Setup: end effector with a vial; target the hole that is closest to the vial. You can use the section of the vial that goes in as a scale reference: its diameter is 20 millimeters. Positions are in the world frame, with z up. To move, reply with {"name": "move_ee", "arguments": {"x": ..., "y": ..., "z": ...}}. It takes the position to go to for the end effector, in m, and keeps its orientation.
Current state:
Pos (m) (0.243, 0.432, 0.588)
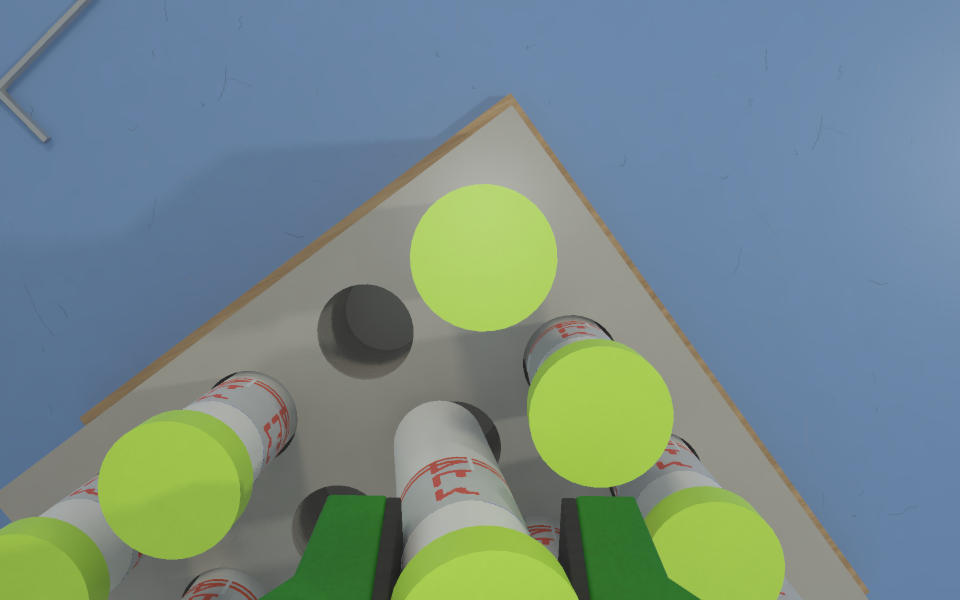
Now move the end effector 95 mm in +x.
{"name": "move_ee", "arguments": {"x": 0.338, "y": 0.432, "z": 0.588}}
